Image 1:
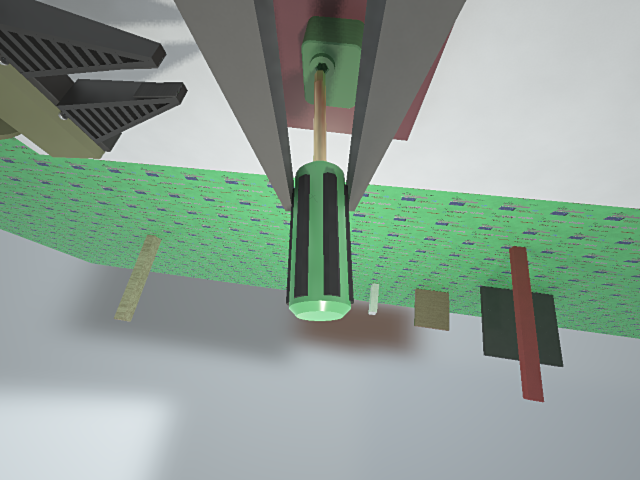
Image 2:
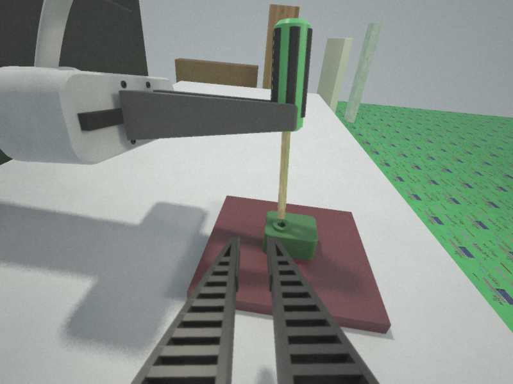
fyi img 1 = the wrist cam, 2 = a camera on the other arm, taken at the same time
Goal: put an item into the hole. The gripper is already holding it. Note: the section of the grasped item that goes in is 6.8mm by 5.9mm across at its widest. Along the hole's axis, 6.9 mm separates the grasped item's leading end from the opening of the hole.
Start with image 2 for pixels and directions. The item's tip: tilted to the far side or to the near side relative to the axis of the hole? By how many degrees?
Near side, 8°
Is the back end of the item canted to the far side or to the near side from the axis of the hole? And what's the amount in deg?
Far side, 8°
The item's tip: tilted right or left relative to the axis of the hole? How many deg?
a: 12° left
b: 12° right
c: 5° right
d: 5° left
c
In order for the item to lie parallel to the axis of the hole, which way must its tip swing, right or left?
Left
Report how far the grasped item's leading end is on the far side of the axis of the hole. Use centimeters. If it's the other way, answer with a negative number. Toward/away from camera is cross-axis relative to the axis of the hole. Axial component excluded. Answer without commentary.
0.0
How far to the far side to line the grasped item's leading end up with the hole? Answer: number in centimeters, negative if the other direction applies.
0.0
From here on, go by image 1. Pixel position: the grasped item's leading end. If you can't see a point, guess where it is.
(319, 74)
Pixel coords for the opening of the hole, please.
(322, 68)
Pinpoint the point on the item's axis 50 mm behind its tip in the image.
(319, 135)
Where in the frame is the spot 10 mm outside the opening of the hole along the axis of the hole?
(319, 80)
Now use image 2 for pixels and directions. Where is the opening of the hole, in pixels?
(281, 224)
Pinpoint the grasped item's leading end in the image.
(281, 217)
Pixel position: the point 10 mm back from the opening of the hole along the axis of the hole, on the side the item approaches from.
(283, 215)
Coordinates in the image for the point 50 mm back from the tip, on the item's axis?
(284, 162)
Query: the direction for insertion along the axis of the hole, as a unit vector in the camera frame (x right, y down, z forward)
[-0.08, 0.85, 0.52]
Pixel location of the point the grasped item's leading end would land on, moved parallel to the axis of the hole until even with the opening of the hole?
(280, 224)
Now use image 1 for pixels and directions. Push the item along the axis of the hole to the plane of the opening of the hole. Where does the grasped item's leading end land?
(321, 66)
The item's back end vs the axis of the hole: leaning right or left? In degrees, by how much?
Right, 7°
